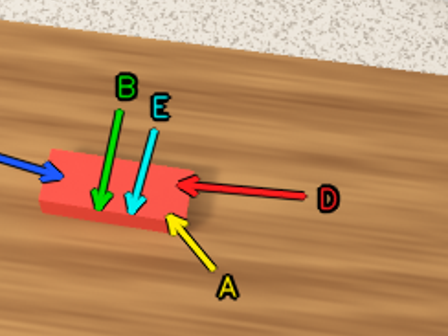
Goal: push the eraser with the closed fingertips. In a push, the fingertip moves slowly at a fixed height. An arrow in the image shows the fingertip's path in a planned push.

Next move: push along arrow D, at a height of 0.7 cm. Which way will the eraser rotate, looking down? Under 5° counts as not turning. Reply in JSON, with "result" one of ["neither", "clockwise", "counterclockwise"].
{"result": "neither"}
